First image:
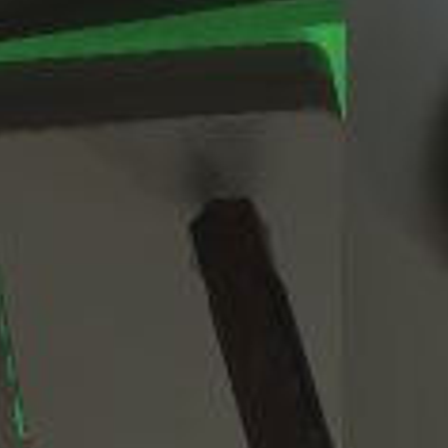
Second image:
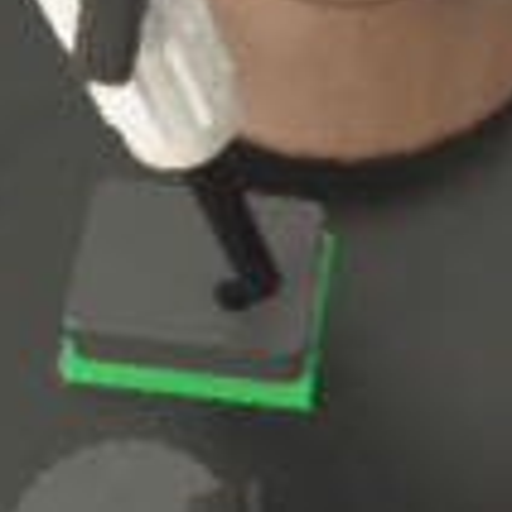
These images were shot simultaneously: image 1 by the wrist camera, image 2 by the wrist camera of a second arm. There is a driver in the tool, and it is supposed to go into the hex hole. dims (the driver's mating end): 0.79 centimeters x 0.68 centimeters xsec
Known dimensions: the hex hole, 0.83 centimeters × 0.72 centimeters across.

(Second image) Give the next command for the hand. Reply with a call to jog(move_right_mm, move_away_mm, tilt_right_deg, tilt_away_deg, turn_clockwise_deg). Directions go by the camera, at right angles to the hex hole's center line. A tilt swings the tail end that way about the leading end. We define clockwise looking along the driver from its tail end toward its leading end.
jog(-5.1, 0.2, 14, 5, 21)

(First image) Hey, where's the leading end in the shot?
(224, 220)

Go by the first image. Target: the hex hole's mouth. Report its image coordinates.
(230, 248)

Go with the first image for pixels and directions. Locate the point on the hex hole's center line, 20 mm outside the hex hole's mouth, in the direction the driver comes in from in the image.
(250, 378)

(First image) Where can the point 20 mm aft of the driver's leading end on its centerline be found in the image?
(272, 383)

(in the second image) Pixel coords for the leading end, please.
(263, 285)

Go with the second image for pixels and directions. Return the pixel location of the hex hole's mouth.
(236, 292)

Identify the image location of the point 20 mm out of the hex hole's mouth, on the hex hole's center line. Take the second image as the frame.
(234, 227)

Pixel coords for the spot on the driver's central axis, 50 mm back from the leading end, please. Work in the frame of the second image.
(187, 129)

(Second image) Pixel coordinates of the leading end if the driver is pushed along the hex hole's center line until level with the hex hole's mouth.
(263, 293)

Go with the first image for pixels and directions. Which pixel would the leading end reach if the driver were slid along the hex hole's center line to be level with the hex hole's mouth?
(222, 205)
